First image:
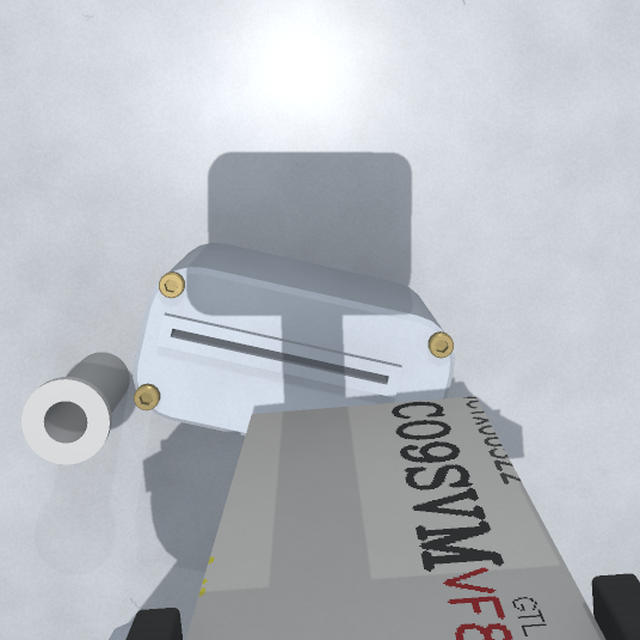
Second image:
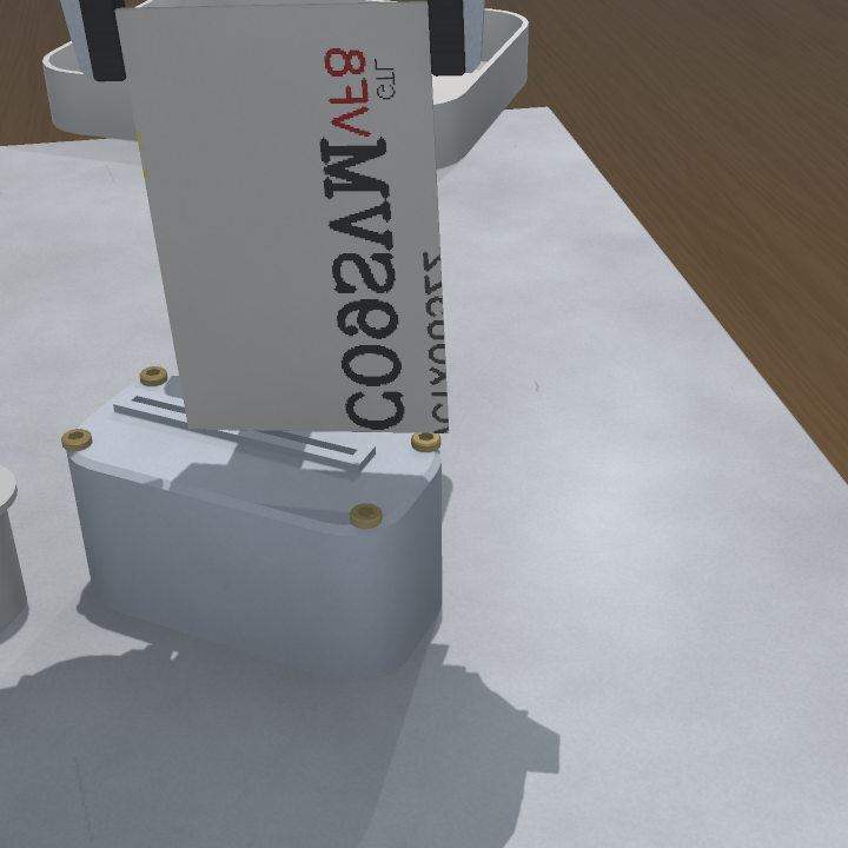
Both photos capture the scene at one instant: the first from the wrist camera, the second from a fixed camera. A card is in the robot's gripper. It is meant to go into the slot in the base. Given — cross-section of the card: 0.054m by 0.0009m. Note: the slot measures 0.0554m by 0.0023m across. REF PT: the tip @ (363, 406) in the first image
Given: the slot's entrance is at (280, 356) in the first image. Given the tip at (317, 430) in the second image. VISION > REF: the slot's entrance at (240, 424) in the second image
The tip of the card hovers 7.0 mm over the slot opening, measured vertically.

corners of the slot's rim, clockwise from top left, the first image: (172, 328), (388, 376), (386, 384), (170, 337)
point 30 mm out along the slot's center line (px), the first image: (274, 404)
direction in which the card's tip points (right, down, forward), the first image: [0.01, -0.07, 1.00]
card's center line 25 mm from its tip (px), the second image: (305, 322)
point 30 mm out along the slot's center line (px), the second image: (228, 300)
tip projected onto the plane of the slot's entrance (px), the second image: (319, 459)
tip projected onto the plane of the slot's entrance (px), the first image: (361, 395)

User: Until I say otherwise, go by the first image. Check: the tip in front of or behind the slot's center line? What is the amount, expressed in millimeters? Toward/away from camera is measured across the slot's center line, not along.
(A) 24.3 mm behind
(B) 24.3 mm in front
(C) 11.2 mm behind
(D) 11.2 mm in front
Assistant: C

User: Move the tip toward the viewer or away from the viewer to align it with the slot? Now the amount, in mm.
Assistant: 11.2 mm toward

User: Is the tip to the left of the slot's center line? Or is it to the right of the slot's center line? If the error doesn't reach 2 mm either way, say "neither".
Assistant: right

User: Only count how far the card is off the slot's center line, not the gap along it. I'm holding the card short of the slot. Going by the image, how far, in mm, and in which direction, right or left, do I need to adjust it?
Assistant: 19.6 mm, left

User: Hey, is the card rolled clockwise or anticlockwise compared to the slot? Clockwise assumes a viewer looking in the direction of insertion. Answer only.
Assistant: anticlockwise

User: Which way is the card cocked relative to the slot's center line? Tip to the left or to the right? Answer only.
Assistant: right

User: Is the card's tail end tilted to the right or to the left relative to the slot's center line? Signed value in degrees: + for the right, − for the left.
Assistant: -2
